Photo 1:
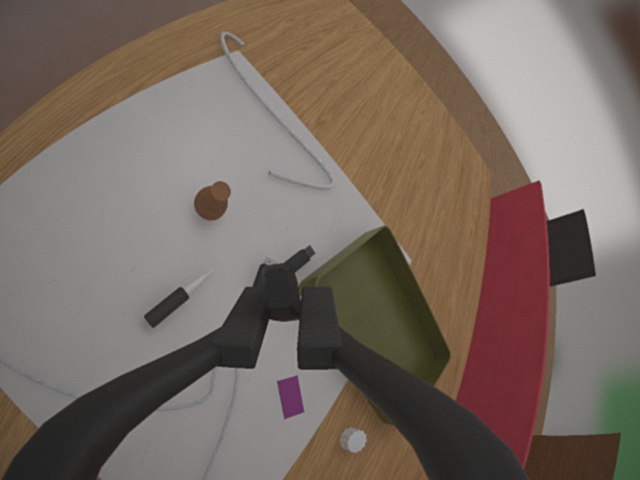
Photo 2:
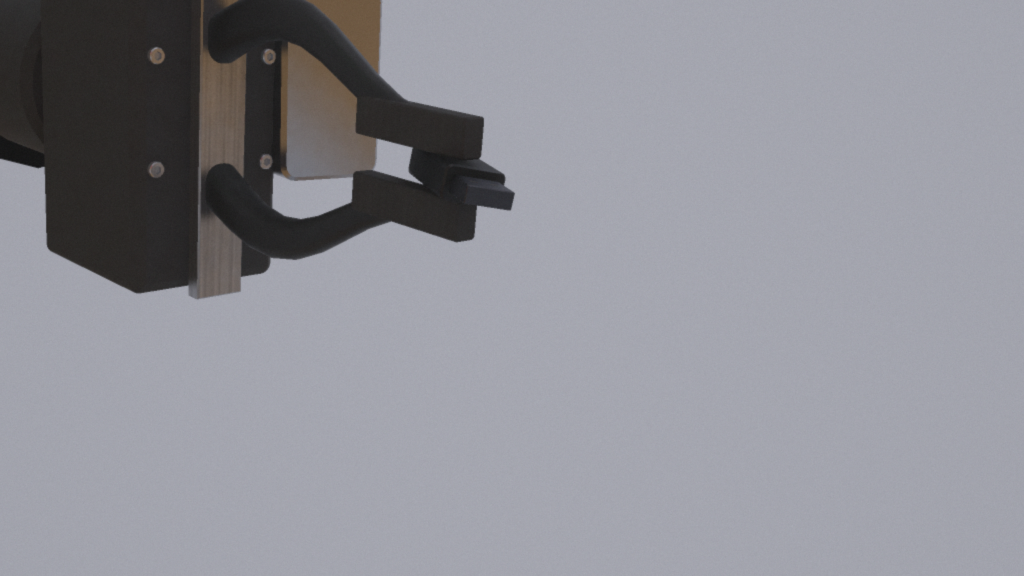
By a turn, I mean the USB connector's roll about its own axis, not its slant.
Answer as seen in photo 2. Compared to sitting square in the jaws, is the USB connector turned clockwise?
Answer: yes

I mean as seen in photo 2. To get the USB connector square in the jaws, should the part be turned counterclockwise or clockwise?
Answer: counterclockwise

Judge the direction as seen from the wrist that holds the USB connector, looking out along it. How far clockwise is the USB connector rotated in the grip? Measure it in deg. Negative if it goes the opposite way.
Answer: -8
